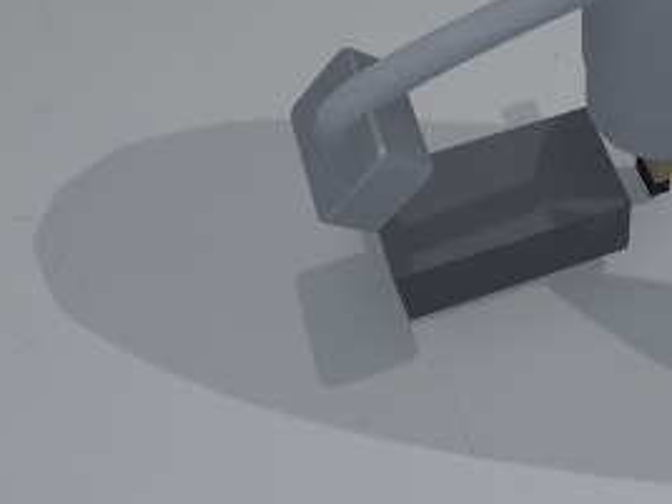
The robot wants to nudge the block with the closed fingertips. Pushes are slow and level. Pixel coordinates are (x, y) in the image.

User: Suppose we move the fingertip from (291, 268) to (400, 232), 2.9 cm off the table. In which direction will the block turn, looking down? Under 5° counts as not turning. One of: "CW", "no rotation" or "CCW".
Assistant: no rotation
